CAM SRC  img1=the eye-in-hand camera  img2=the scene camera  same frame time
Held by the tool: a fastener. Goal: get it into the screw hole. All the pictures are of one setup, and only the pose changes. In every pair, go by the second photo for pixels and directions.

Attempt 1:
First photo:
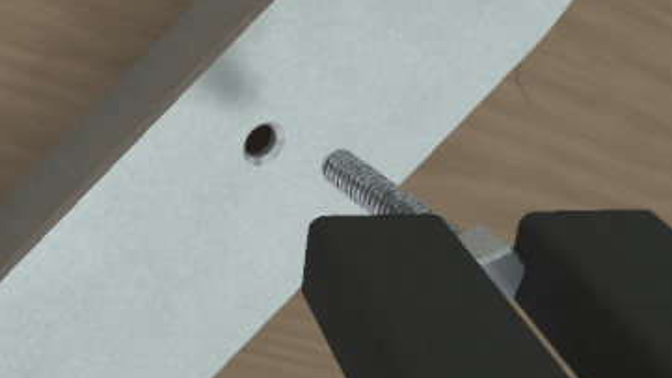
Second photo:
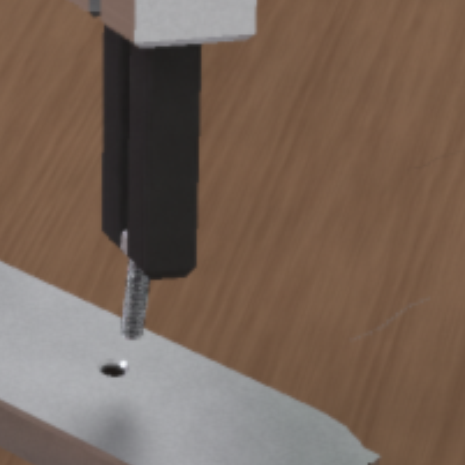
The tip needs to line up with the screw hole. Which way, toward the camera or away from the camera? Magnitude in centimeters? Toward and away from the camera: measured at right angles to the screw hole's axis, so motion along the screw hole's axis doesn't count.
away, 0.18 cm
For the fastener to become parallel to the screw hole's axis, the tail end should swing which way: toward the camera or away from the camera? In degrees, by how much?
0.0°
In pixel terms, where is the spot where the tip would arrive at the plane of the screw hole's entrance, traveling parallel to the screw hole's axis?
(126, 374)

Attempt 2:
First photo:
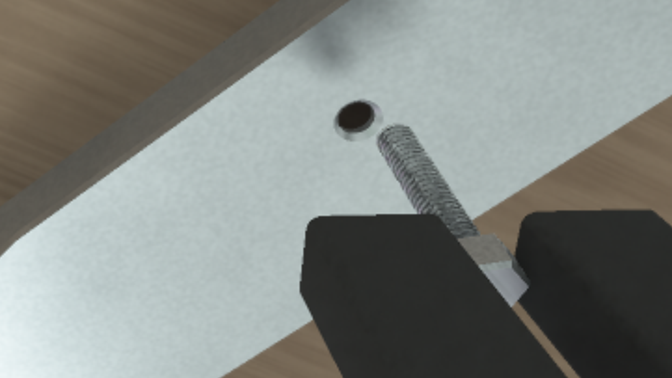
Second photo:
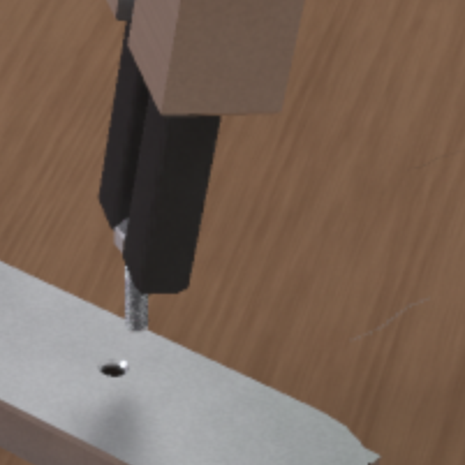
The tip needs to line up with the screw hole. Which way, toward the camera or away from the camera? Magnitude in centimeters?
toward, 0.10 cm
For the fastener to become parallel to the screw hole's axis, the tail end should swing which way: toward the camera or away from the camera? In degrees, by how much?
away, 1.8°
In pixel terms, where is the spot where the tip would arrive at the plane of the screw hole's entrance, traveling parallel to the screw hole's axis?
(132, 366)
